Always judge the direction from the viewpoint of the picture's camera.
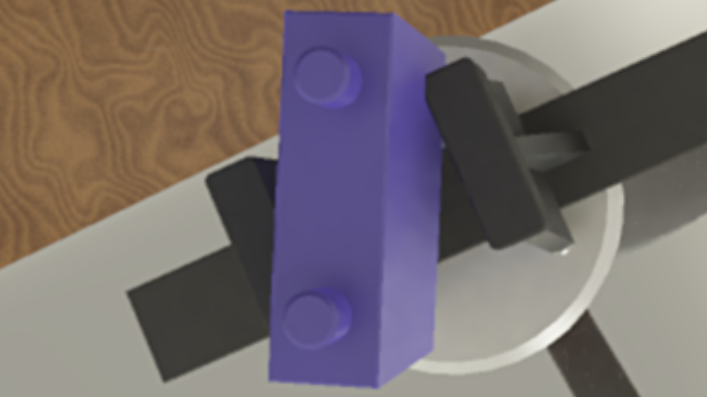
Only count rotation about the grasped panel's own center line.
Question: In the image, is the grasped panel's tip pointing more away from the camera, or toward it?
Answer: toward
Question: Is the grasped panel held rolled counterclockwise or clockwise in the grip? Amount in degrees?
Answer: 26° clockwise
